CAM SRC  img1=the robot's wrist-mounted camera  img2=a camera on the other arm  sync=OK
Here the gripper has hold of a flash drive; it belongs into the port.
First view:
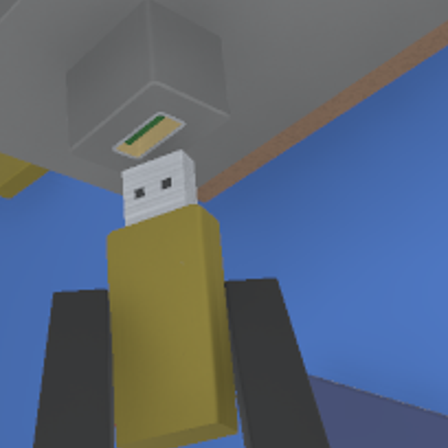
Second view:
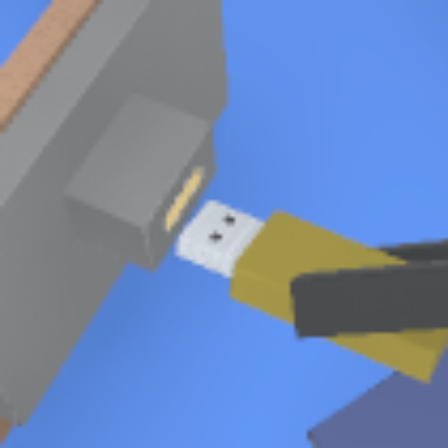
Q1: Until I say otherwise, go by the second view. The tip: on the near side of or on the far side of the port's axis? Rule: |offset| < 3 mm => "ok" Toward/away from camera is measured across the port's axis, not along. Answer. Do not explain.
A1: ok

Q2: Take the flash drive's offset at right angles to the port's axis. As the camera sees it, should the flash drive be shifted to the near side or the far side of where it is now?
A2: the near side

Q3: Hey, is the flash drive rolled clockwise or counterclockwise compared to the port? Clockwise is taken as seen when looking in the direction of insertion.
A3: Clockwise

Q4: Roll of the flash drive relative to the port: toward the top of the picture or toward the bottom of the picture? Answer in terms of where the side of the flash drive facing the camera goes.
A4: Up

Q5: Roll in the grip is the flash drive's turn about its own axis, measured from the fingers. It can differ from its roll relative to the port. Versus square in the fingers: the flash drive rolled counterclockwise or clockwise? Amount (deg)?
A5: 30° counterclockwise

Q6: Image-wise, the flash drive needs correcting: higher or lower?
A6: Higher
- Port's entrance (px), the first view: (148, 136)
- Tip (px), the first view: (157, 165)
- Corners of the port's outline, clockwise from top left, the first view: (115, 148), (159, 113), (182, 123), (137, 157)
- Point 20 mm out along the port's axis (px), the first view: (156, 242)
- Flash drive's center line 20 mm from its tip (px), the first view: (165, 269)
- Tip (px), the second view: (193, 226)
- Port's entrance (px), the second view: (183, 198)
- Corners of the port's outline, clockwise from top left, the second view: (199, 164), (200, 178), (167, 232), (165, 218)
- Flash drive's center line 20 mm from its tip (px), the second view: (293, 268)
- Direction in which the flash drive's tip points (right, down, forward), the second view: [-0.90, -0.34, 0.27]
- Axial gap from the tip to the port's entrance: 0.30 cm
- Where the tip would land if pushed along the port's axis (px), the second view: (178, 220)
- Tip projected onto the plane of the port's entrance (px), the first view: (156, 150)

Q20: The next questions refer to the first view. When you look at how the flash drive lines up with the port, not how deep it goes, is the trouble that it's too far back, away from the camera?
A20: Yes
